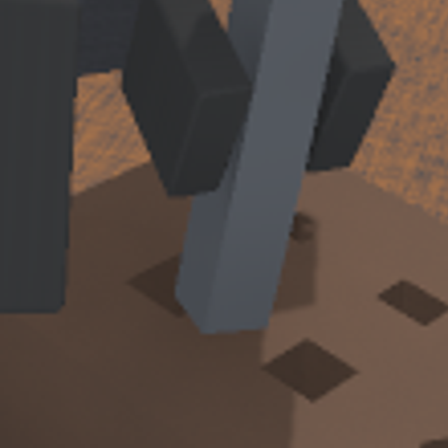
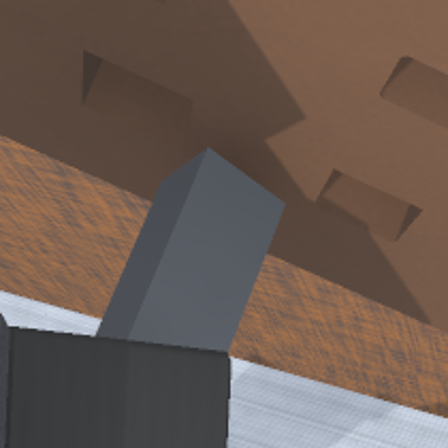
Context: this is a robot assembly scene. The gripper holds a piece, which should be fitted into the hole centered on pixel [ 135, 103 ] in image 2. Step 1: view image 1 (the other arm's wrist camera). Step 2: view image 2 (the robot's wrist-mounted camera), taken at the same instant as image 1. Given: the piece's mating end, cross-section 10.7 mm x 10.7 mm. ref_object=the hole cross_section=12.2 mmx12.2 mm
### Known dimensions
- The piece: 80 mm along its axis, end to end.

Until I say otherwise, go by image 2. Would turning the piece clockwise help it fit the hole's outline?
No.

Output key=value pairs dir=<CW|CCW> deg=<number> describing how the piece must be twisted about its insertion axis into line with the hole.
dir=CCW deg=21

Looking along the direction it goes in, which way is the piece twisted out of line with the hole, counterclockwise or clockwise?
It's twisted 21° clockwise out of line.

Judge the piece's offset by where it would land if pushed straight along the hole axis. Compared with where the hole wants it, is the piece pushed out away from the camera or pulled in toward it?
Pushed out

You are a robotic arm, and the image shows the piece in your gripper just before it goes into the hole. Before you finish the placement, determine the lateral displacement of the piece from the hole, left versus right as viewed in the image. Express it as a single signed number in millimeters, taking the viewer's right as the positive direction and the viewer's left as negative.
+12.5 mm

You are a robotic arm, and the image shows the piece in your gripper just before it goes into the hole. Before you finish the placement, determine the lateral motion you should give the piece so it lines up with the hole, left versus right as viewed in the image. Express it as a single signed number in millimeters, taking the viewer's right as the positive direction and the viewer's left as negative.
-12.5 mm

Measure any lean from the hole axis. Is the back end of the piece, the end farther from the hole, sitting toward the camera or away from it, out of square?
Toward the camera
